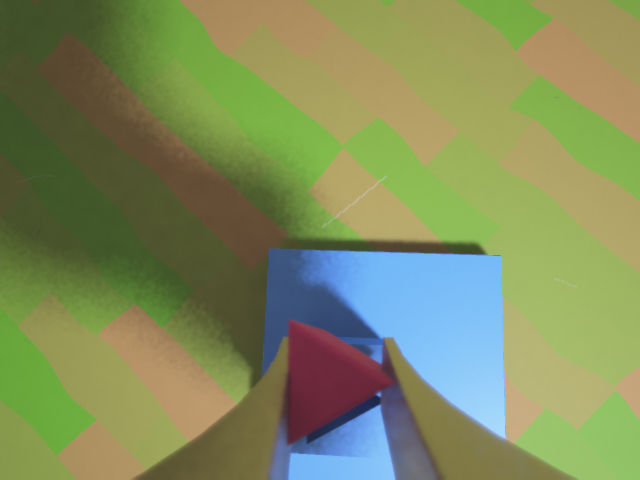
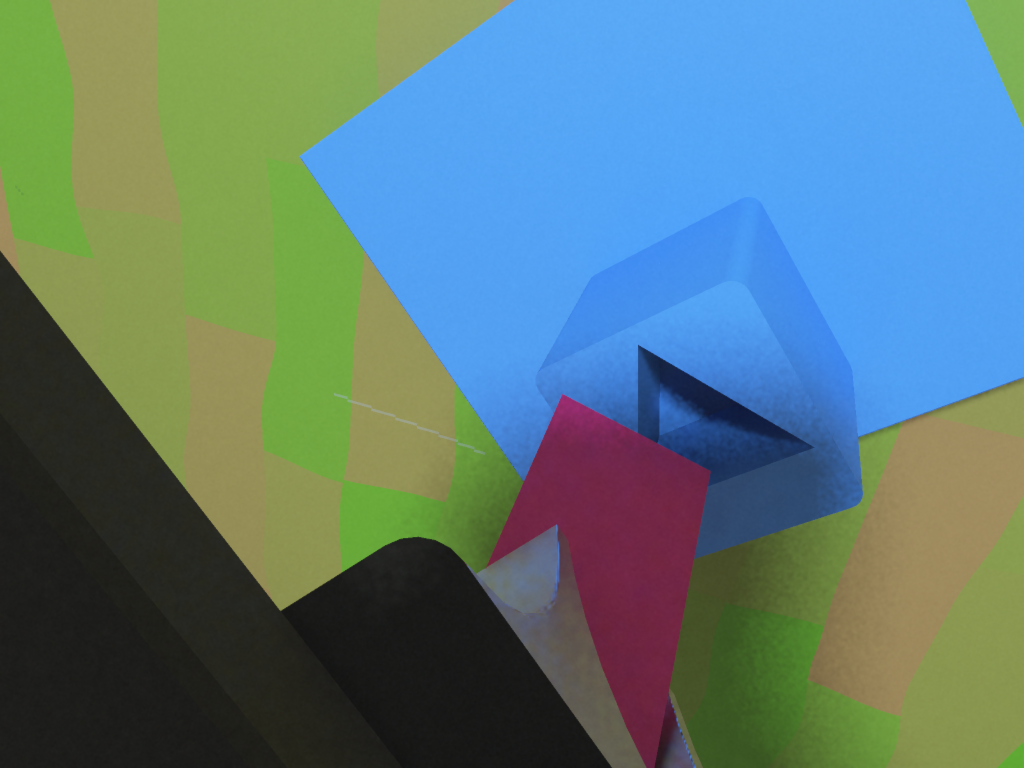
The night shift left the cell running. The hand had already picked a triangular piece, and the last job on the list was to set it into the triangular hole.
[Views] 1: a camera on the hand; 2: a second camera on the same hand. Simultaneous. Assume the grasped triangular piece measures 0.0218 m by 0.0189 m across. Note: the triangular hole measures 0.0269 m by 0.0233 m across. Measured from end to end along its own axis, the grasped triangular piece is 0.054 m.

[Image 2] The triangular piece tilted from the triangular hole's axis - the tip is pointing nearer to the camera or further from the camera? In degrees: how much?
6° nearer
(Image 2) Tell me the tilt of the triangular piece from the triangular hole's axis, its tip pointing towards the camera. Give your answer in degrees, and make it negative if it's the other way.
6
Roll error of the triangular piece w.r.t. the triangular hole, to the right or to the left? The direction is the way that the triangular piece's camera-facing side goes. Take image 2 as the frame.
left
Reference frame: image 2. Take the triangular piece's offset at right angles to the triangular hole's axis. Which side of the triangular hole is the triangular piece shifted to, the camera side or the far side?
The far side, 3.8 mm.
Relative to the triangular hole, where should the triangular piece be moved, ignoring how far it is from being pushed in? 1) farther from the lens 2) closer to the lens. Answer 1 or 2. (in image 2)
2
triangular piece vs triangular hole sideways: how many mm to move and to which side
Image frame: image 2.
9.3 mm, right
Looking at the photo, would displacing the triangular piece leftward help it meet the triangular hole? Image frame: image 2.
No
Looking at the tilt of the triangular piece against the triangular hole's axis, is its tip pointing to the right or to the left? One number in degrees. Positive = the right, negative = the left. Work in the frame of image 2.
0
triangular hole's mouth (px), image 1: x=334, y=398
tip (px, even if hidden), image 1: x=346, y=368
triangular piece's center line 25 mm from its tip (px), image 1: x=338, y=373
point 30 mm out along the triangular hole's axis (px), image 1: x=330, y=423
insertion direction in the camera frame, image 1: [0.06, 0.16, 0.99]
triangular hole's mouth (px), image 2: x=694, y=437
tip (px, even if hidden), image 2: x=617, y=459
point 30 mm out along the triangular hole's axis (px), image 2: x=665, y=578
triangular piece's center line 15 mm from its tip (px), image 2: x=592, y=534
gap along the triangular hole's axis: 4.8 mm
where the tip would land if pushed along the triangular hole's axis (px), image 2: x=623, y=441
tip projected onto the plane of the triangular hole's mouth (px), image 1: x=346, y=366
